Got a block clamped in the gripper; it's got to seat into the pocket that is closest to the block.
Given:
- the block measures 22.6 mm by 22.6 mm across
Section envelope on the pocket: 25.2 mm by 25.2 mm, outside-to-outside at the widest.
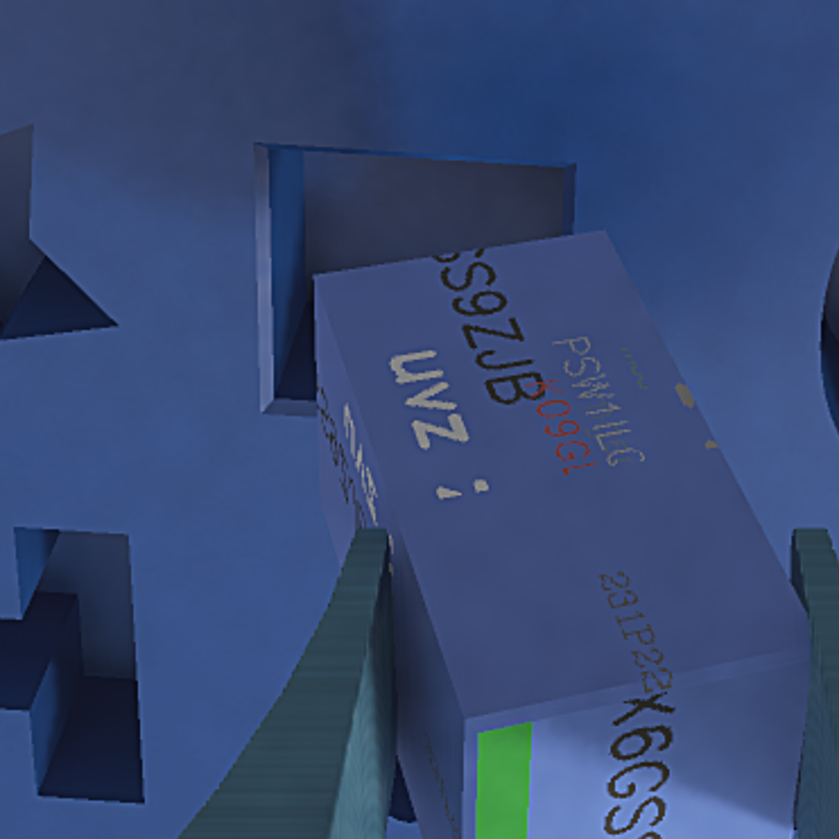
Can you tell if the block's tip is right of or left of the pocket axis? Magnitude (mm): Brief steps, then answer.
Tip at [457, 361], pocket at [413, 292]
Gap along the axis ≈ 18.0 mm
Pushed straight in, it lands at [480, 248]
Its miss has a component of 55.9 px right
Scale that way ≈ 11.63 px/mm
Offset = 55.9 / 11.63 = 4.8 mm
So: Right, 4.8 mm
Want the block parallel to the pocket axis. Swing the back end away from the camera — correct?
No
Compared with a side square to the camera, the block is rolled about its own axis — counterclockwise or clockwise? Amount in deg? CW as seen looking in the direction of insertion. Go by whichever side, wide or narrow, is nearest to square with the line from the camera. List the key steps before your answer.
Across its tip, its midline runs from [323, 384] to [587, 339]
Square to the camera, that would run from [330, 414] to [583, 309]
So it's rolled about 17° clockwise
So: Clockwise, 17°
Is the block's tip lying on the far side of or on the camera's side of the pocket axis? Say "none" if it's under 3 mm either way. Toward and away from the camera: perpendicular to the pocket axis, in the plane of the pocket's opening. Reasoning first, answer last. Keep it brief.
Tip at [457, 361], pocket at [413, 292]
Gap along the axis ≈ 18.0 mm
Pushed straight in, it lands at [480, 248]
Its miss has a component of 58.0 px towards the camera
Scale that way ≈ 10.01 px/mm
Offset = 58.0 / 10.01 = 5.8 mm
So: Camera's side
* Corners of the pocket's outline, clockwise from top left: [266, 154], [563, 173], [553, 423], [271, 405]
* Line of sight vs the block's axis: 43°
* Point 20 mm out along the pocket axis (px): [380, 422]
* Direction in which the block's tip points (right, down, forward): [-0.30, -0.53, 0.79]
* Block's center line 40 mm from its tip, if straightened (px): [386, 710]
